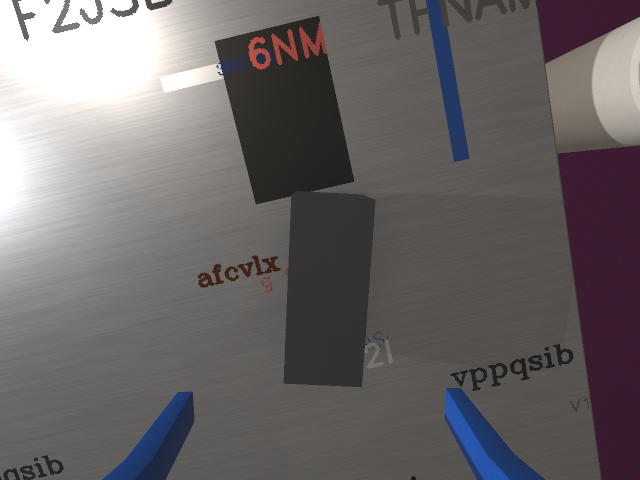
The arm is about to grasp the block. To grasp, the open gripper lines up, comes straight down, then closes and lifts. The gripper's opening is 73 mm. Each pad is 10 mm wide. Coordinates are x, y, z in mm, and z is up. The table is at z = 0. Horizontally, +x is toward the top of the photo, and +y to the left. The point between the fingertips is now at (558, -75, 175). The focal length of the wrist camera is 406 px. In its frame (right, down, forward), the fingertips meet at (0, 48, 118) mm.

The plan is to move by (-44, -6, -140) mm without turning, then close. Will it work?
Yes.
